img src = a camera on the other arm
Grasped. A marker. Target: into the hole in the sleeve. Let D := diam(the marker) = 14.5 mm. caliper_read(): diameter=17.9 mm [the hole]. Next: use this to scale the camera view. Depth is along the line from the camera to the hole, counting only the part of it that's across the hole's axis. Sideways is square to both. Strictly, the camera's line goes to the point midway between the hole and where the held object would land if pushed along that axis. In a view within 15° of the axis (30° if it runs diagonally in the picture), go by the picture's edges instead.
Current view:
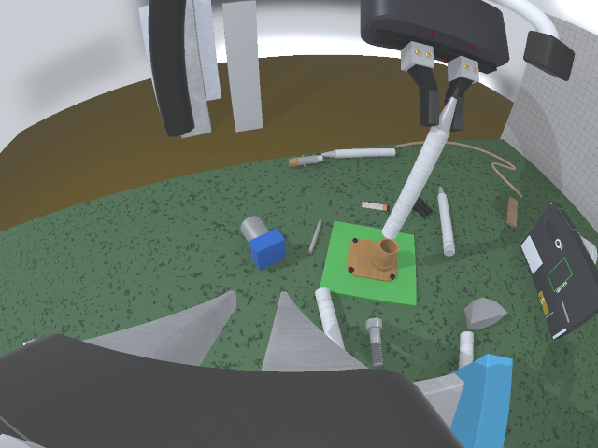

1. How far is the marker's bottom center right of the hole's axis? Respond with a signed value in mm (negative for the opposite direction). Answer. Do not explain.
-4

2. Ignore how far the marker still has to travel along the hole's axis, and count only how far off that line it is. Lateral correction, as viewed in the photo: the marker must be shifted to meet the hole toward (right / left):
Right

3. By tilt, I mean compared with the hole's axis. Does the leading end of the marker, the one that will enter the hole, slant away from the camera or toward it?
toward

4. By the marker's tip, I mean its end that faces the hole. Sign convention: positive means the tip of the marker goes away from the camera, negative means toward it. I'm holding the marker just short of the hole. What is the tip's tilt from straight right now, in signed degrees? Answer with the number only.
-7

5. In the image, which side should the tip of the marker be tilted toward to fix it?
Right

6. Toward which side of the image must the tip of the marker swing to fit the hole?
Right

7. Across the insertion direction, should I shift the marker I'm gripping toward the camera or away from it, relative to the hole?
I should shift it away from the camera.

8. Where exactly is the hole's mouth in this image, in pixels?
[388, 245]

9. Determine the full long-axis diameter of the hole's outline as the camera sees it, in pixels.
17 px

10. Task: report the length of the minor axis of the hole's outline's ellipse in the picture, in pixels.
13 px

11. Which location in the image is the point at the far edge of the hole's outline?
[391, 239]

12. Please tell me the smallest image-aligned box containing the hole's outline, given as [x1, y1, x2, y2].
[380, 239, 396, 252]

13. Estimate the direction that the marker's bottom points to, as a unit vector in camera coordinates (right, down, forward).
[-0.18, 0.71, 0.68]

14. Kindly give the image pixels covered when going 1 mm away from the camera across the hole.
0.7

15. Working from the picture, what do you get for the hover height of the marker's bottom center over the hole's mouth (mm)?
28 mm

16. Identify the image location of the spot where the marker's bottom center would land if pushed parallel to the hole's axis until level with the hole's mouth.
[381, 252]

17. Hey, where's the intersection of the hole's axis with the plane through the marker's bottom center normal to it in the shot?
[395, 227]
